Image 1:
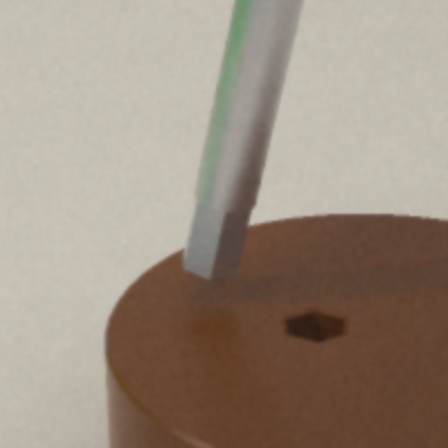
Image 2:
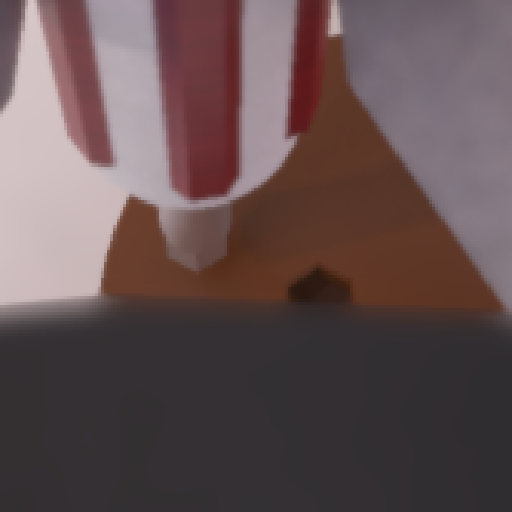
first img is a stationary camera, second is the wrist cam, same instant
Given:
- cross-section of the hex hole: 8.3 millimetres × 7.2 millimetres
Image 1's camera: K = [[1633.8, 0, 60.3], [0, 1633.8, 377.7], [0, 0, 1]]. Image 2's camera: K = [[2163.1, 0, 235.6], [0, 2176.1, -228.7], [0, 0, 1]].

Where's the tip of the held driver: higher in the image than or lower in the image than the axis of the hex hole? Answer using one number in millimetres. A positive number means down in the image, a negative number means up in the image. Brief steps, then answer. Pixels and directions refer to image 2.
Leading end at x=196, y=239, hex hole at x=319, y=303
Gap along the axis ≈ 4.1 mm
Pushed straight in, it lands at x=204, y=247
Its miss has a component of 60.5 px up in the image
Scale that way ≈ 8.78 px/mm
Offset = 60.5 / 8.78 = 6.9 mm
Answer: -6.9

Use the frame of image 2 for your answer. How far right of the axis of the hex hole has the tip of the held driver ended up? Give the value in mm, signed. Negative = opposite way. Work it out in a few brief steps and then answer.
Leading end at x=196, y=239, hex hole at x=319, y=303
Gap along the axis ≈ 4.1 mm
Pushed straight in, it lands at x=204, y=247
Its miss has a component of 114.5 px left
Scale that way ≈ 8.54 px/mm
Offset = 114.5 / 8.54 = 13.4 mm
Answer: -13.4

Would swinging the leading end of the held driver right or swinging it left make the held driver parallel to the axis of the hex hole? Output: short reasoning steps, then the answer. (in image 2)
Leading end at x=196, y=239
50 mm back along its center line: x=189, y=113
If it were straight, that would be at x=83, y=119
The difference has a component of 103.8 px right
At about 10.36 px/mm, that's 103.8 / 10.36 = 10.0 mm
Its back end leans asin(10.0 / 50) = 12° that way, so its leading end points left
Answer: right
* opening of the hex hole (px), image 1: x=315, y=324
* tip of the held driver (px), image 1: x=209, y=268
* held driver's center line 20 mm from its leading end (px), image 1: x=241, y=124
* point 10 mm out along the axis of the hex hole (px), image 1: x=318, y=252
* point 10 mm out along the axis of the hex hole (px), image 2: x=304, y=284
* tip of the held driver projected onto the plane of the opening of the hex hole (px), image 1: x=209, y=297

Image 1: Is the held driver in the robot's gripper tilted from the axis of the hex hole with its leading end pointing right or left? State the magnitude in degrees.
12° left

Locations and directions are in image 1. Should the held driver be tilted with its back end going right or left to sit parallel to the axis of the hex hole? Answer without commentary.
left
